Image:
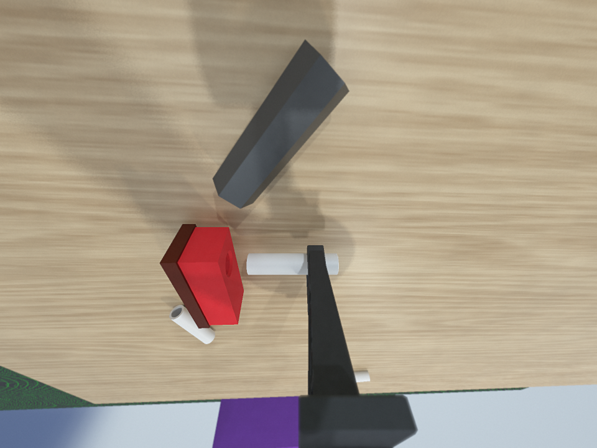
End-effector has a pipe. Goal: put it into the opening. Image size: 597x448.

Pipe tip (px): (249, 263)
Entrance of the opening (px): (229, 263)
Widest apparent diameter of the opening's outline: 22 px
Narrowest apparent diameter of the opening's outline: 6 px
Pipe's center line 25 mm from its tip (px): (284, 263)
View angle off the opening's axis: 75 degrees
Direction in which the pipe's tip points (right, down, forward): [-1.00, 0.00, 0.00]
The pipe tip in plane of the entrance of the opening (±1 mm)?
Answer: No
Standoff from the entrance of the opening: 14 mm
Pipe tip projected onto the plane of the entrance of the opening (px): (229, 264)
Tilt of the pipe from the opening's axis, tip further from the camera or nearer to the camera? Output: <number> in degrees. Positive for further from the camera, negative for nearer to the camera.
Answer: 3
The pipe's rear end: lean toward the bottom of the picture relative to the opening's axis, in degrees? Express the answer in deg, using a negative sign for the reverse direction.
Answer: 1
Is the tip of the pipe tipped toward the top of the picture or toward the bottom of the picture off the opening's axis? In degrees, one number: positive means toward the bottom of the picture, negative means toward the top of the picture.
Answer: -1
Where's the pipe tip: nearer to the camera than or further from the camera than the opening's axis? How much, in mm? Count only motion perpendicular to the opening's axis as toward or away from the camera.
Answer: Unclear from this view: probably between 7 mm nearer and 4 mm further. A closer look or another angle would help.
